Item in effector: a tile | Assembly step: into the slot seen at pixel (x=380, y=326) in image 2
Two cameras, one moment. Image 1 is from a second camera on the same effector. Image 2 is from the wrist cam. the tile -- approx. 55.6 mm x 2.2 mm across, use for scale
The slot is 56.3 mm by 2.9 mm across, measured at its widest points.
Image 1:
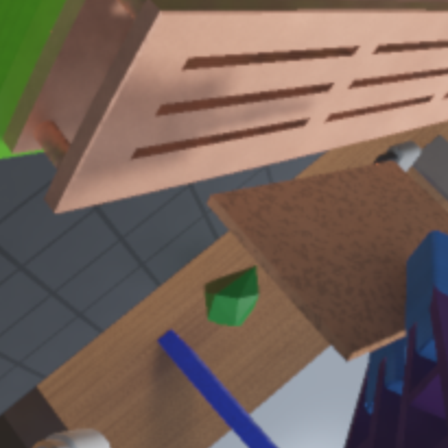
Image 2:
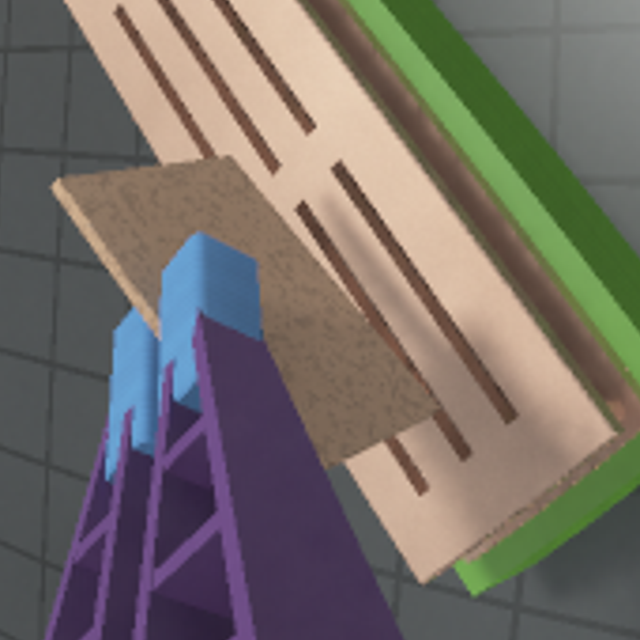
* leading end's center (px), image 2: (328, 281)

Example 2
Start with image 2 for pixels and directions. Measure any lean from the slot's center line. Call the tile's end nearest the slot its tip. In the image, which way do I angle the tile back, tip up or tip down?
Tip down

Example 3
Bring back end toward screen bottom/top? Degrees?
Toward screen top, 7°
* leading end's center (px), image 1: (309, 179)

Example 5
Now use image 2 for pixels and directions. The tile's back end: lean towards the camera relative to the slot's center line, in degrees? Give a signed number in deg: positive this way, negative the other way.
0
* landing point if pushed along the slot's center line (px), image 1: (255, 120)
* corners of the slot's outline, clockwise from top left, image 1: (161, 104), (335, 82), (328, 91), (154, 116)
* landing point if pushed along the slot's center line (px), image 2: (390, 275)

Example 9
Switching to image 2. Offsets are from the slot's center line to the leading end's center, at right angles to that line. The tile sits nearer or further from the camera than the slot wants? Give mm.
Nearer, 3 mm.

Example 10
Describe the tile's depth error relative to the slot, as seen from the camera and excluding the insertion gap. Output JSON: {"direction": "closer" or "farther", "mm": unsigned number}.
{"direction": "closer", "mm": 3}
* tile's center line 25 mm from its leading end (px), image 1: (391, 263)
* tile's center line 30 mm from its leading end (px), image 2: (204, 316)

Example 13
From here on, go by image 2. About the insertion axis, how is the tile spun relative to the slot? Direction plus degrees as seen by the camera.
CCW 3°
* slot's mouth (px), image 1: (255, 97)
